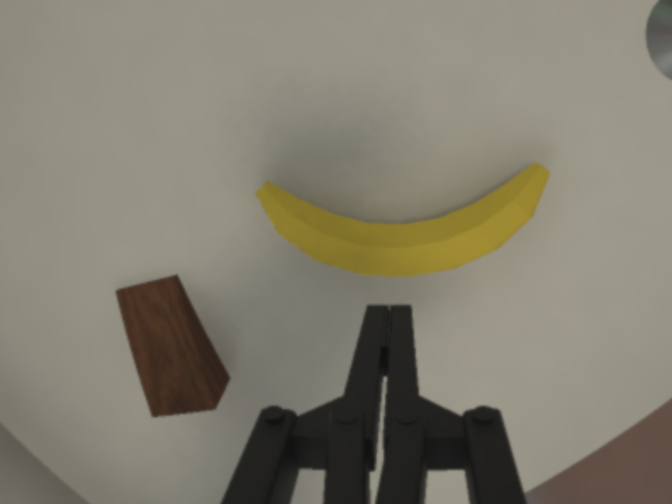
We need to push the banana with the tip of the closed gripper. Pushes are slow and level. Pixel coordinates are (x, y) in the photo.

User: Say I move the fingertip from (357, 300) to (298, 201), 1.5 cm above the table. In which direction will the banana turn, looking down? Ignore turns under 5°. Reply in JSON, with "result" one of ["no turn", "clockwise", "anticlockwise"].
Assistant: {"result": "clockwise"}
